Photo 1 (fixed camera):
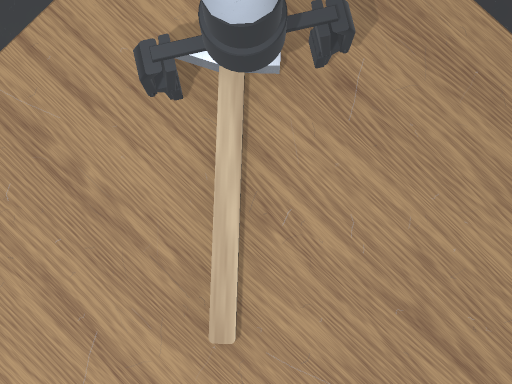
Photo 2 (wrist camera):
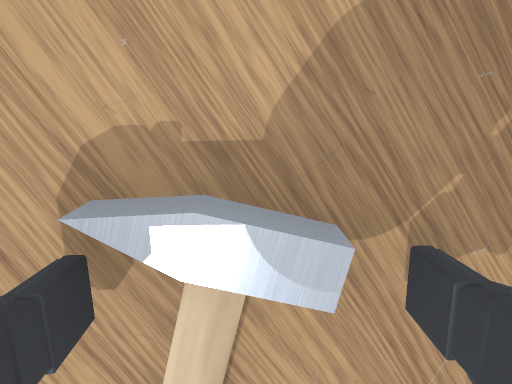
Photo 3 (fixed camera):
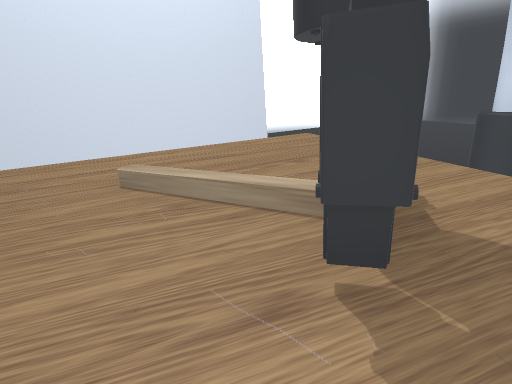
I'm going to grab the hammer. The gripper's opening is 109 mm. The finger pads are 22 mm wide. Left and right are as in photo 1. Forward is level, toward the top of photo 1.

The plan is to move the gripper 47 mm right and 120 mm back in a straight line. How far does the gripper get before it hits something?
About 73 mm
